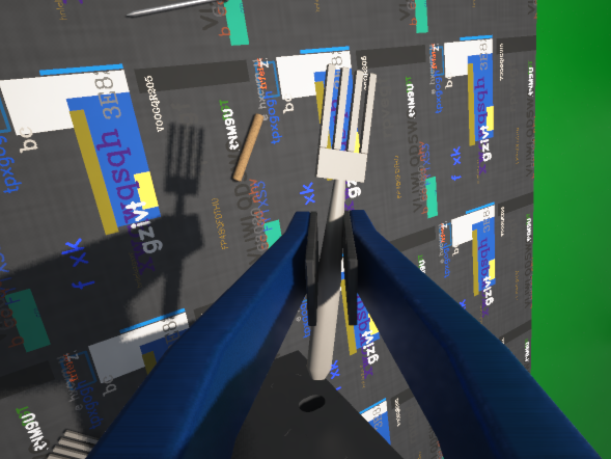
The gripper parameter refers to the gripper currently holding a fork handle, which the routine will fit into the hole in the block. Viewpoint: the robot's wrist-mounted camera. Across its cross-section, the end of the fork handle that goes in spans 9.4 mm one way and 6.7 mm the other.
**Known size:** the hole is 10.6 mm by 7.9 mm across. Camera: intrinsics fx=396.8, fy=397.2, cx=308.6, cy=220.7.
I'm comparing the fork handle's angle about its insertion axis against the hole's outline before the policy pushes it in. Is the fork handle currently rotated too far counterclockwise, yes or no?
No.
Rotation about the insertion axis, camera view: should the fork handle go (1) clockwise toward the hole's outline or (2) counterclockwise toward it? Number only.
2
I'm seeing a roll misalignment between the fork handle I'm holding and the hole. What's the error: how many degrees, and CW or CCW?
7° CW
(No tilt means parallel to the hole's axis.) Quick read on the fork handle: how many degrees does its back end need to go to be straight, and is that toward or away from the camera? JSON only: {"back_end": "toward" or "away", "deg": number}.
{"back_end": "toward", "deg": 9}
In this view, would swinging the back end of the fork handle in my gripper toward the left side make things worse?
No
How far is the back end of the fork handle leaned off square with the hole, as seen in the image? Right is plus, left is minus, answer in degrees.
12°
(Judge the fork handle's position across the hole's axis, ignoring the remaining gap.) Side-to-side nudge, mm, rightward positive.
-3 mm
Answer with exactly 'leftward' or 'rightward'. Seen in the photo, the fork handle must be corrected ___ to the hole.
leftward
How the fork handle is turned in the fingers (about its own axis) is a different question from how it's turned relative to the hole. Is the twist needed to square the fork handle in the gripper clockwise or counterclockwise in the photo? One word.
clockwise
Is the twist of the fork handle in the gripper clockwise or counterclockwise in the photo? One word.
counterclockwise
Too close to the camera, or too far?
Too close.
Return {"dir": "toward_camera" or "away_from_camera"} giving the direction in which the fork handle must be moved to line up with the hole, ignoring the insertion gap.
{"dir": "away_from_camera"}
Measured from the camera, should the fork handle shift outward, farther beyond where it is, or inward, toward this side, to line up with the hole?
Outward
